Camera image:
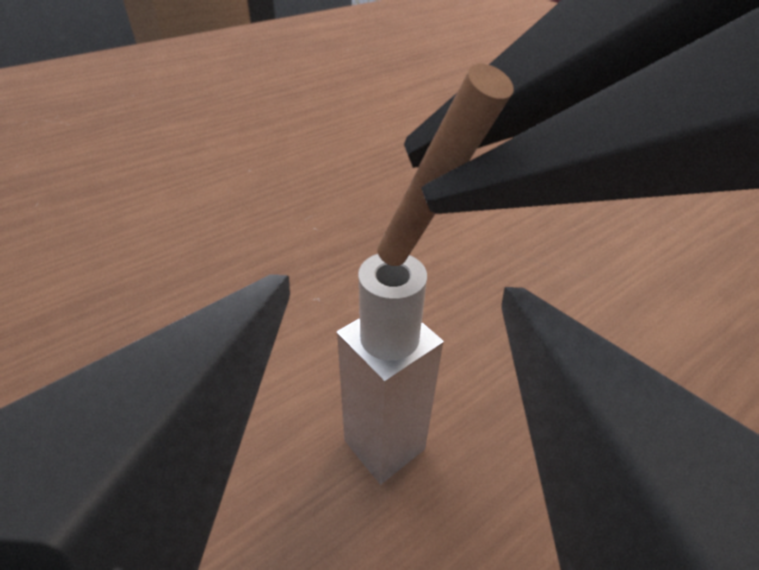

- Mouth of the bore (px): [392, 273]
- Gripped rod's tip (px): [392, 252]
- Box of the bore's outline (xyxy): [375, 262, 410, 285]
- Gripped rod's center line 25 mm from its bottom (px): [424, 197]
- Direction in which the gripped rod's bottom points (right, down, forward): [-0.28, 0.47, 0.84]
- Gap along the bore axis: 9.3 mm
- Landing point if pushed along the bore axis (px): [391, 276]
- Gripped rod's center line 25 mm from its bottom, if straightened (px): [396, 174]
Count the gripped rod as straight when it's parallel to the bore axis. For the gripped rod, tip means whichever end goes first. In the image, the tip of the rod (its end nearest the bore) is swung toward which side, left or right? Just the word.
left
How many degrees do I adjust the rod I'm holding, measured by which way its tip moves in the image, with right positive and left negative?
16.3°
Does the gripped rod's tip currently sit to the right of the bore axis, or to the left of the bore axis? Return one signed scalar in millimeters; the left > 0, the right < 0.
0.4
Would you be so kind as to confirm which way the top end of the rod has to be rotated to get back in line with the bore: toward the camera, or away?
Away
